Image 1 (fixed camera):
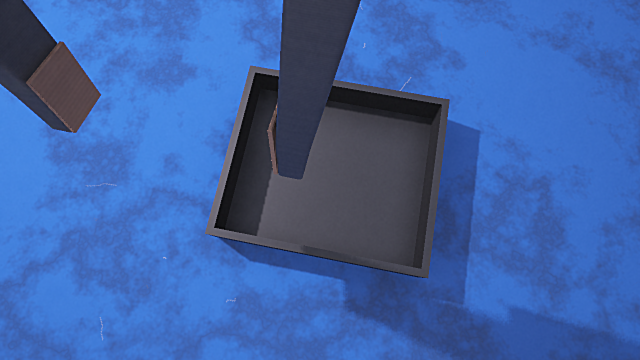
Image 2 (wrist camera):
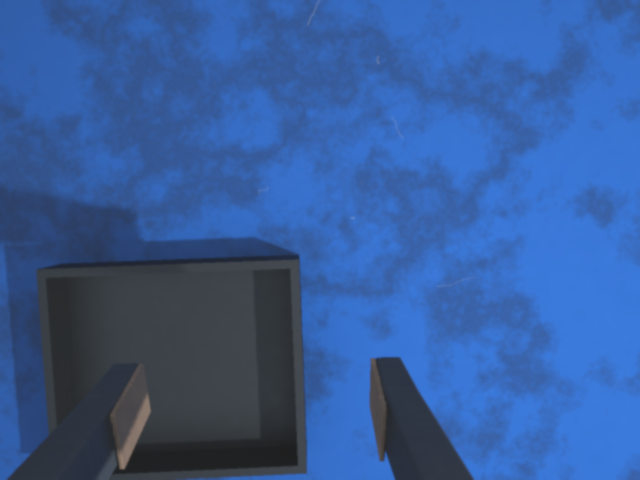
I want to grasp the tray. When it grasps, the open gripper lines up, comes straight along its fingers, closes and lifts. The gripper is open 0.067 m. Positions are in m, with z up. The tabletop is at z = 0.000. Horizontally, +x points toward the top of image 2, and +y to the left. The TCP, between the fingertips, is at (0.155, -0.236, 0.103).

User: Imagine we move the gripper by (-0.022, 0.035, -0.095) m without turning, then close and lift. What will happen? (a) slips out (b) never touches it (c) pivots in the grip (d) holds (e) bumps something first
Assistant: e

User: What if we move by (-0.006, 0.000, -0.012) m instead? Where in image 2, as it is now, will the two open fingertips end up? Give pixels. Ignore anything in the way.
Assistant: (159, 391) and (365, 386)

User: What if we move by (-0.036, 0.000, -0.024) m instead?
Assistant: (172, 460) and (360, 455)

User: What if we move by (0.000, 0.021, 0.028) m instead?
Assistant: (23, 430) and (299, 423)

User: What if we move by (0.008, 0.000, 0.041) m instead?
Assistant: (85, 421) and (392, 413)

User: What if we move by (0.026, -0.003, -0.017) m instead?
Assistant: (171, 290) and (373, 286)

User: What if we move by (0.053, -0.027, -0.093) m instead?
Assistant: (263, 209) and (402, 206)

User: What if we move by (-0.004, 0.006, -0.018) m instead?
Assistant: (146, 377) and (344, 373)

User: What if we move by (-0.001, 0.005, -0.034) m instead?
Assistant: (163, 356) and (344, 352)
